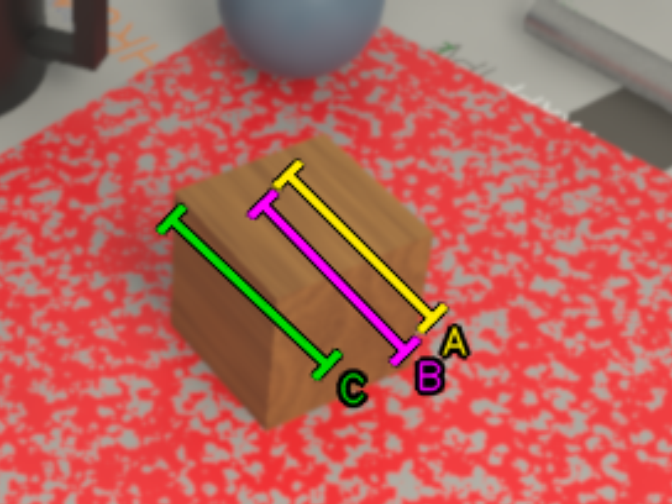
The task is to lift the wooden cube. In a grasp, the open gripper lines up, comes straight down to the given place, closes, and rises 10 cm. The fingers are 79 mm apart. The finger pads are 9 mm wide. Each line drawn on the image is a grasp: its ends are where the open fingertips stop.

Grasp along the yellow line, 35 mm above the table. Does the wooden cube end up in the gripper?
Yes
